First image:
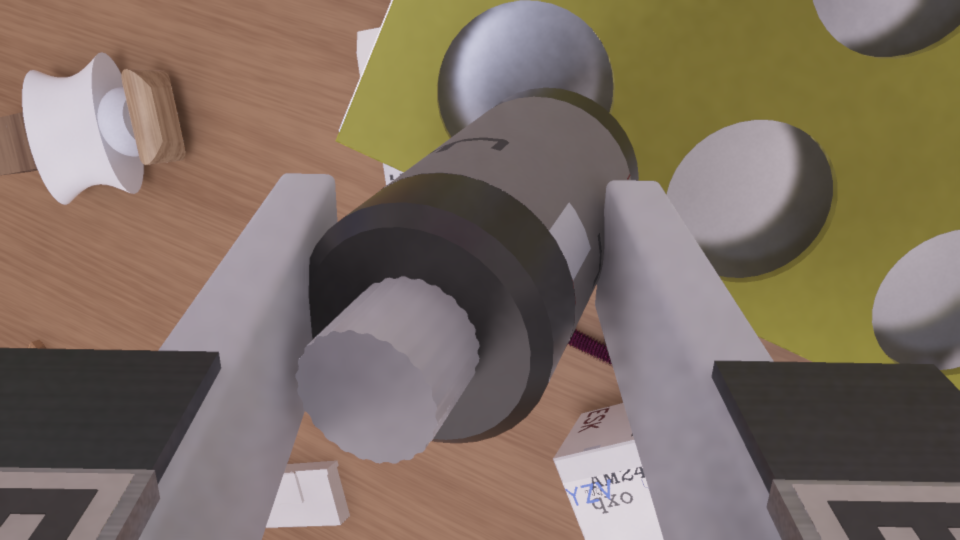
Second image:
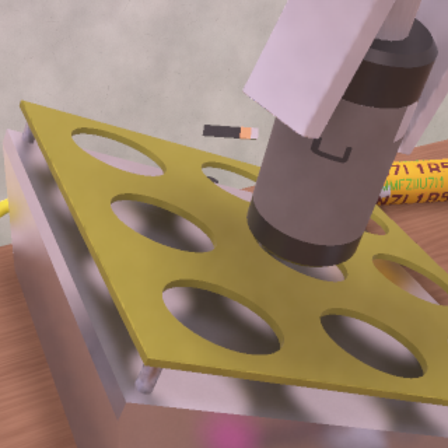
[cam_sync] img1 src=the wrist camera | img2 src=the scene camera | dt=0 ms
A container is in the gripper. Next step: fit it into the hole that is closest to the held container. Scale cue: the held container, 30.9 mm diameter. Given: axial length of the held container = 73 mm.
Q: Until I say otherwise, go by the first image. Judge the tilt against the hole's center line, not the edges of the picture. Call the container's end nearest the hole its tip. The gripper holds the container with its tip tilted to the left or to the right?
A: The tip is tilted to the right.

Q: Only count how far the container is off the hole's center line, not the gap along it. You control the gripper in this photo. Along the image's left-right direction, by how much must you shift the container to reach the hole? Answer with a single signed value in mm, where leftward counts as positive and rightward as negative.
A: +4.3 mm

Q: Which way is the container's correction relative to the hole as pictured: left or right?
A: Left

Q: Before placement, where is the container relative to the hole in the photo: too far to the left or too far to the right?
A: It's too far to the right.

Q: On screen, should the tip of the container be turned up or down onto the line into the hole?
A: down

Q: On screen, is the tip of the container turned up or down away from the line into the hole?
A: up

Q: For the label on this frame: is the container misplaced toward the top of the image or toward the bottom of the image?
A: Bottom

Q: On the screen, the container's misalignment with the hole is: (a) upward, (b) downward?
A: (b) downward

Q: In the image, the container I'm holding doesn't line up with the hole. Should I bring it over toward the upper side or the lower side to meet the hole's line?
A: upper
